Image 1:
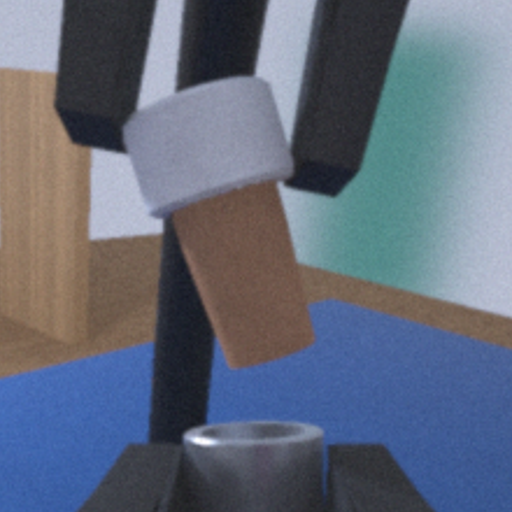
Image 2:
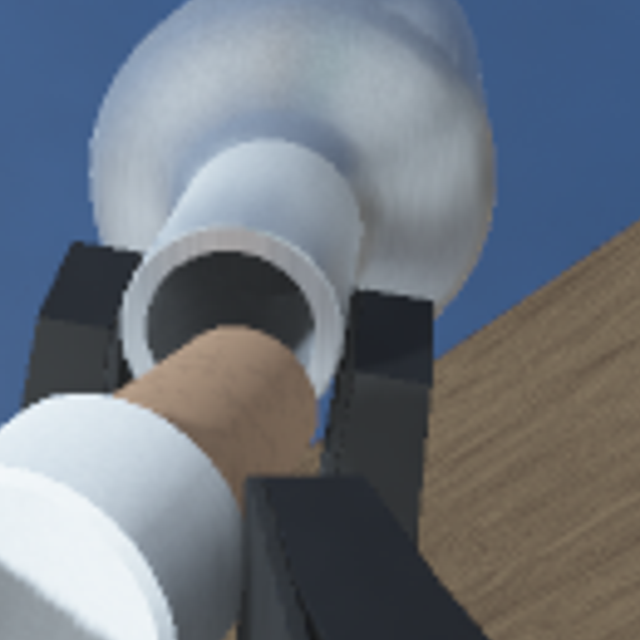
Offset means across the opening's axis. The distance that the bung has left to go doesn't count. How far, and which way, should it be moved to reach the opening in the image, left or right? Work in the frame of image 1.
3.6 mm left
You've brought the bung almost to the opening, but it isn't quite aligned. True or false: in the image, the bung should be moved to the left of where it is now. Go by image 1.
True
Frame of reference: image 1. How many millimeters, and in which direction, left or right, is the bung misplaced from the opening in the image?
3.6 mm, right
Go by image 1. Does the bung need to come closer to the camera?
No.
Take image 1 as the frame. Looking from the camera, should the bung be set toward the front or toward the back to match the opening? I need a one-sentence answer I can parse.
It should be set toward the back.
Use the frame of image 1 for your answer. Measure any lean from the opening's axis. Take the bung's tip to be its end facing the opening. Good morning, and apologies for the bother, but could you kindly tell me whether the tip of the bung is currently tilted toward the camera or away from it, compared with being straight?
Away
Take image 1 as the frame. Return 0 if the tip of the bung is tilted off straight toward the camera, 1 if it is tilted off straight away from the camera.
1
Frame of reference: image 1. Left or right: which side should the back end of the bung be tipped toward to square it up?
Right
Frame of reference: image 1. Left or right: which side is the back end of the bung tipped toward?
Left
